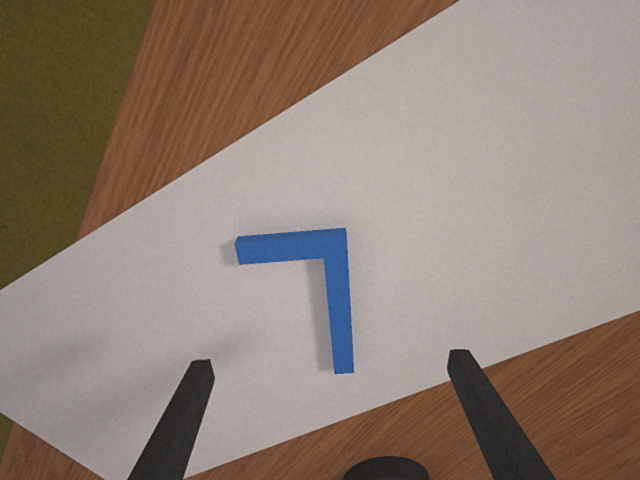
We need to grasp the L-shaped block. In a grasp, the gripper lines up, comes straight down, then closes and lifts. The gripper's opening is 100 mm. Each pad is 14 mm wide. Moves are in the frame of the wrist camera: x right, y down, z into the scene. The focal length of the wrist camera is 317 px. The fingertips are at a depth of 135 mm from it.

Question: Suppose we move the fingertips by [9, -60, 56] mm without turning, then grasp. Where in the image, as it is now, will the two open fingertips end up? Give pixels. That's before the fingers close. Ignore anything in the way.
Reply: [259, 231] and [425, 223]

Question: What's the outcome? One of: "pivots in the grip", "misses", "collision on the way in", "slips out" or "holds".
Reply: collision on the way in

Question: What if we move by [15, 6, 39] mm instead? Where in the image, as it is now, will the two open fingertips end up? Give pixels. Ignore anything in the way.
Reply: [264, 349] and [446, 342]

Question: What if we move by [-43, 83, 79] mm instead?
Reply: [188, 444] and [336, 438]
